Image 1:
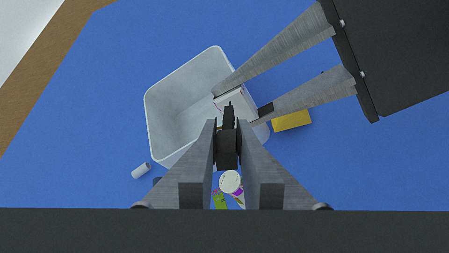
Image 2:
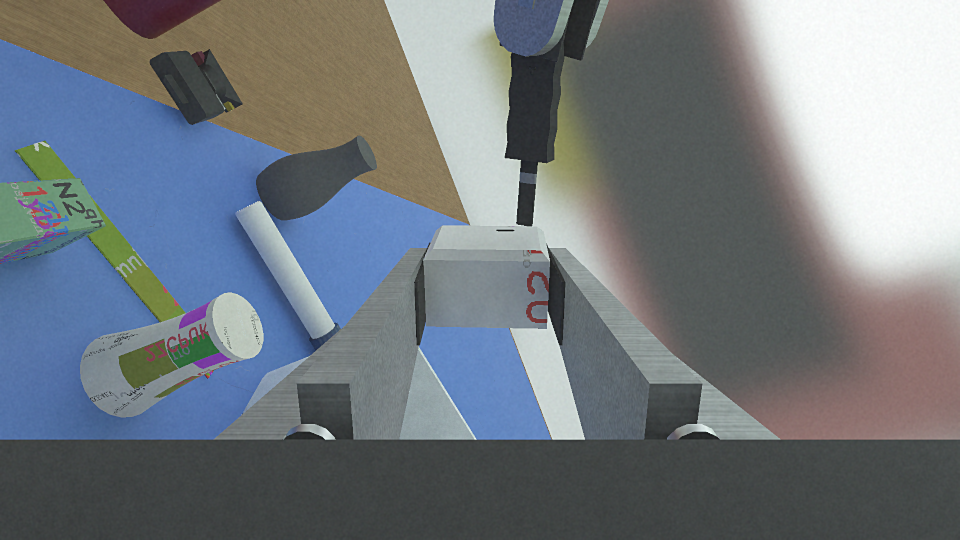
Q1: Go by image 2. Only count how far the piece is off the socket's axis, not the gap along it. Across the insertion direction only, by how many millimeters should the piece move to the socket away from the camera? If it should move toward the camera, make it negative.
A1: +5.1 mm

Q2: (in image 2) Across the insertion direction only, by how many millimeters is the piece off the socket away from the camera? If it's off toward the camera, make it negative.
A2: -5.1 mm

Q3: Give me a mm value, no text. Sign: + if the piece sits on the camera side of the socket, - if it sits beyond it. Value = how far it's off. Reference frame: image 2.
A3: 5.1

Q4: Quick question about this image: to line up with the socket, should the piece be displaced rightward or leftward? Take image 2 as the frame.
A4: It should be displaced leftward.

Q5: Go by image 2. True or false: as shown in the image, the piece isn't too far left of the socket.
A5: True

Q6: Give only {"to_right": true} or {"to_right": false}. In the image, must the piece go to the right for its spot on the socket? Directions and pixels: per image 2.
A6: {"to_right": false}

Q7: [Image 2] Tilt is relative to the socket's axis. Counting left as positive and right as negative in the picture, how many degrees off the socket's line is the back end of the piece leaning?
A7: -3°

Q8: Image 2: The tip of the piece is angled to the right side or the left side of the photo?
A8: It is angled to the left side.
